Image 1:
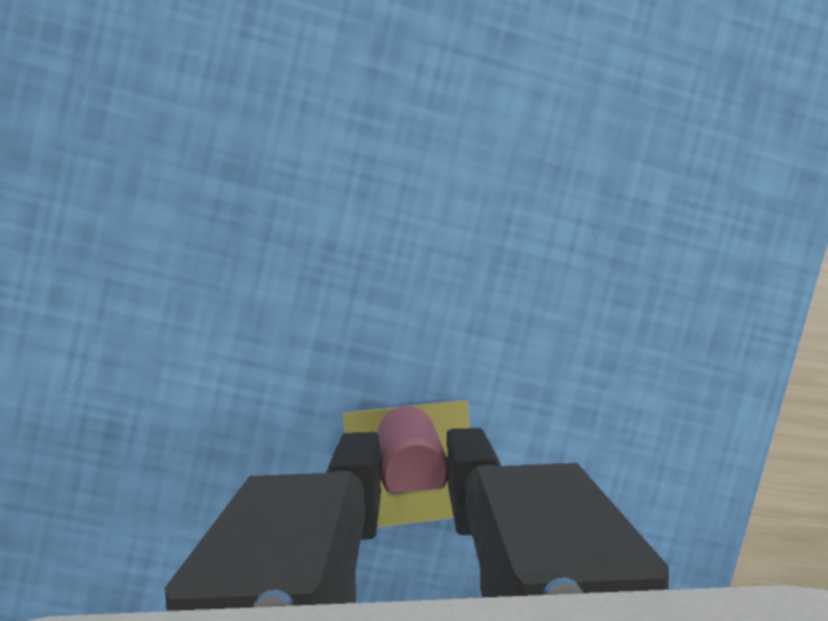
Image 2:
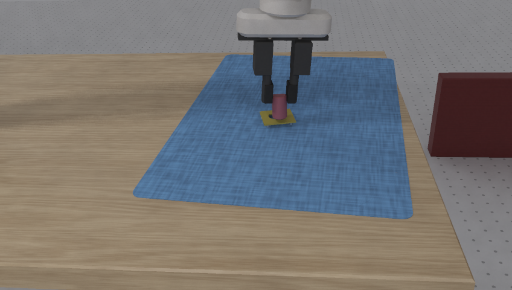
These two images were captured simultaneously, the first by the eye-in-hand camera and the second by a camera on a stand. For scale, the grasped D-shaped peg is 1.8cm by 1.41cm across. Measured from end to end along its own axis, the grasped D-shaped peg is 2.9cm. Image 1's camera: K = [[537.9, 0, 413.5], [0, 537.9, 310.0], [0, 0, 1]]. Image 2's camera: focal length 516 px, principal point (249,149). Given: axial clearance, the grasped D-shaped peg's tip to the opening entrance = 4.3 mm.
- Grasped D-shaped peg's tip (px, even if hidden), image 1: (406,432)
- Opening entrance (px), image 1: (412,473)
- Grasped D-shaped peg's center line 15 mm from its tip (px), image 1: (410,451)
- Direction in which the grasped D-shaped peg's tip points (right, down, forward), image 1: [-0.10, -0.14, 0.99]
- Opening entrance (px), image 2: (276,115)
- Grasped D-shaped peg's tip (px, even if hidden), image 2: (279,117)
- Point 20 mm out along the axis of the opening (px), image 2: (276,100)
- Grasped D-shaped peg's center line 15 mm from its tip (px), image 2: (279,106)
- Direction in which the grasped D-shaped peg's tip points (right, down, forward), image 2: [0.06, 0.90, 0.43]
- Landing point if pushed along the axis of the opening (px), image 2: (279,120)
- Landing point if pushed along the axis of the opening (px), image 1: (405,428)

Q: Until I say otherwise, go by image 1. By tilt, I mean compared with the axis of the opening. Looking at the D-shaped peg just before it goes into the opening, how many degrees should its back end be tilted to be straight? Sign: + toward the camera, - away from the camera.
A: +4°

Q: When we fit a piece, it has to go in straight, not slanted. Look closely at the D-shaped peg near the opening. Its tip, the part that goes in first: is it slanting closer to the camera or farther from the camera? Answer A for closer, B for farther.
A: A

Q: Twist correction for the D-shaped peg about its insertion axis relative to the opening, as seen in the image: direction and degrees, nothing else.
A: counterclockwise 3°

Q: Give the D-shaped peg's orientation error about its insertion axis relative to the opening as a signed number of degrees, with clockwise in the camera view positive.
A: 3°

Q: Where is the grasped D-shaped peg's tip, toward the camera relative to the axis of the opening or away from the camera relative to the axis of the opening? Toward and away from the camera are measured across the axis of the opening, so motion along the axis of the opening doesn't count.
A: Toward

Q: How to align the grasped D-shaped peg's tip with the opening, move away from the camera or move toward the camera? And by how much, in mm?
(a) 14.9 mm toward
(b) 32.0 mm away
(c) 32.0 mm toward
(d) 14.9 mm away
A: d
